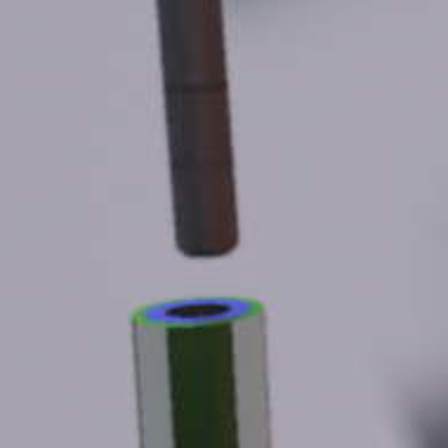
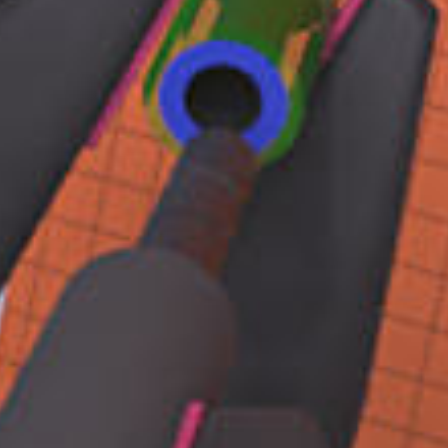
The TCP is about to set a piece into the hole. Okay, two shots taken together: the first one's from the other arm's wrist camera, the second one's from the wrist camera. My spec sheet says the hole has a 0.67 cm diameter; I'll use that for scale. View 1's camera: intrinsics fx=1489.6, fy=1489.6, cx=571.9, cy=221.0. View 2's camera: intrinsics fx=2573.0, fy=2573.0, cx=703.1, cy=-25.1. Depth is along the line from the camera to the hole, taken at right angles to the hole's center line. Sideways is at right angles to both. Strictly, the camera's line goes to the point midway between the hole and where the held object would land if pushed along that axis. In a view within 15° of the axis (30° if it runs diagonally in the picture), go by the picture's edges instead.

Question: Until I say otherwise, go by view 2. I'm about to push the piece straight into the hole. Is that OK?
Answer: No. Shift the piece 2 mm left and 2 mm closer to the camera. Then push it straight in.
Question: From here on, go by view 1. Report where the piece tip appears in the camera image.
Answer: (208, 254)
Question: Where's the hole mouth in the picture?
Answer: (198, 310)
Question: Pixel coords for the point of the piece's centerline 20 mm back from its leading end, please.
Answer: (193, 56)
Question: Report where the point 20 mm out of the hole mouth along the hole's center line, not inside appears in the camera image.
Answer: (187, 117)
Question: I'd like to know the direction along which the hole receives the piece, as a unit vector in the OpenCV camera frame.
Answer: [0.01, 0.99, 0.17]
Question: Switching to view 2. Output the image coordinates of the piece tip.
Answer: (220, 159)
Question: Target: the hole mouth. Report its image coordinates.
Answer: (223, 100)
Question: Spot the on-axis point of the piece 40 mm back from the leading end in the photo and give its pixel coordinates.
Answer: (115, 398)
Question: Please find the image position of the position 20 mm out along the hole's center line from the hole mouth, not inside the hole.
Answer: (181, 202)
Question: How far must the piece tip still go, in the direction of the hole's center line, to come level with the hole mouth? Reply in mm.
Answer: 6 mm
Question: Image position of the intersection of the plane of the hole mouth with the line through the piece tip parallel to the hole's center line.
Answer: (232, 128)
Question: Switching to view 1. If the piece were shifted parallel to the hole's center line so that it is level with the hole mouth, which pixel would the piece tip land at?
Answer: (212, 314)
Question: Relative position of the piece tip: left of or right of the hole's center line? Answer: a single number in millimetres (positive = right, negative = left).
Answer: 1
